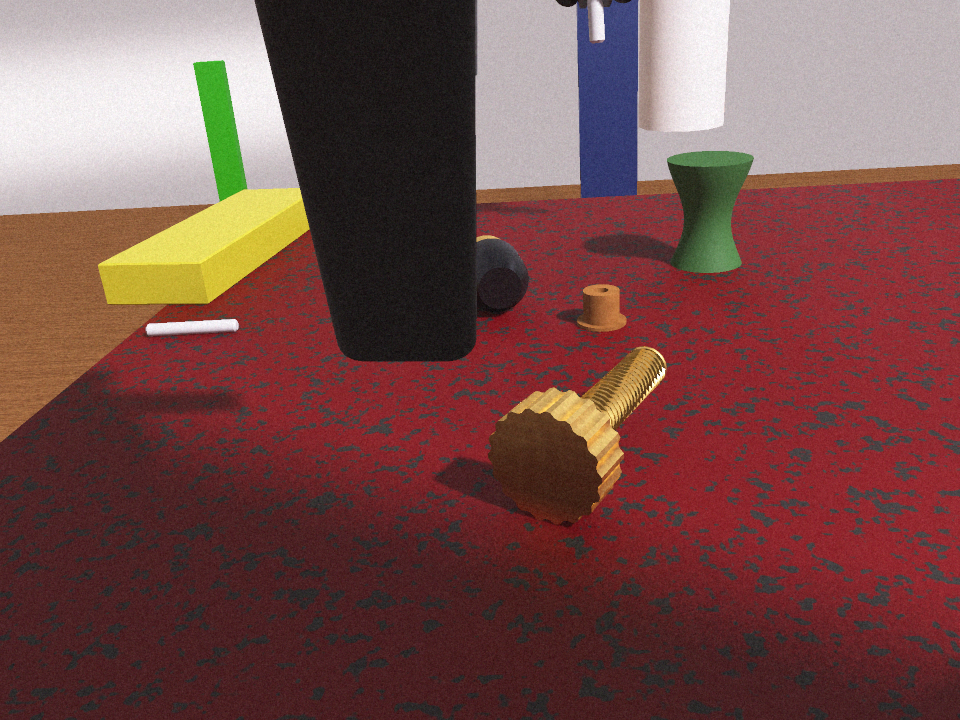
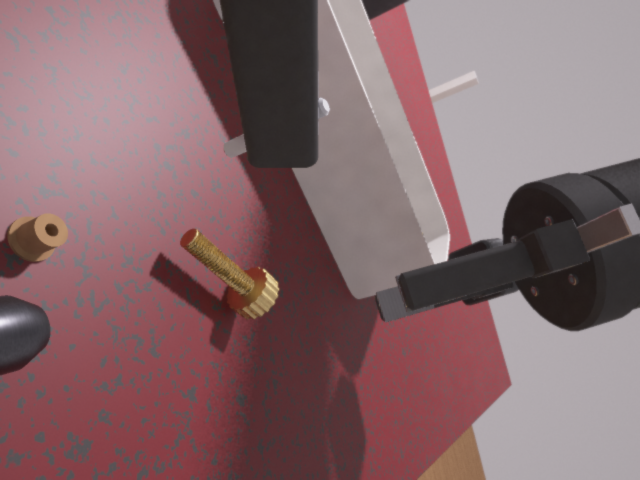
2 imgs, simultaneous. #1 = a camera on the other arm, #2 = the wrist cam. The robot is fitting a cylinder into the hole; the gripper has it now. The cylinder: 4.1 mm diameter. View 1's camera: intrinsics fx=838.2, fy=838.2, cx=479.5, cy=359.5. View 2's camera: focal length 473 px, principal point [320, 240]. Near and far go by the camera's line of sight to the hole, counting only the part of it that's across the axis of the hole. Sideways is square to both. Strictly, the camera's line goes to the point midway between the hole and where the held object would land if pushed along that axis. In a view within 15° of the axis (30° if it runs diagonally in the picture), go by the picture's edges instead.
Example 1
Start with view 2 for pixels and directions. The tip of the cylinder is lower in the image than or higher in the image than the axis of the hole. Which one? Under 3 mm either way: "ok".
ok
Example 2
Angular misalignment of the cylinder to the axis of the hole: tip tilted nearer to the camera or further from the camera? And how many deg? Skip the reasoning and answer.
Further, 4.1 degrees
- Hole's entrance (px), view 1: [601, 290]
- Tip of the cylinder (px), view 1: [597, 42]
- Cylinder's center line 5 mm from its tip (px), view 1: [596, 22]
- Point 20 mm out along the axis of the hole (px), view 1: [600, 224]
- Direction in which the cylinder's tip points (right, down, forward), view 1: [0.10, 0.94, 0.34]
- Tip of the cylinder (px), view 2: [227, 151]
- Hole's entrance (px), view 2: [51, 230]
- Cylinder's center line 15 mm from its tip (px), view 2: [274, 129]
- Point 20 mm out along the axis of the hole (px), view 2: [94, 210]
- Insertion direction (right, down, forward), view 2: [-0.86, 0.28, 0.41]
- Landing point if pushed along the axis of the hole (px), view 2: [53, 231]
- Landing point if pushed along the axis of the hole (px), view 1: [600, 290]
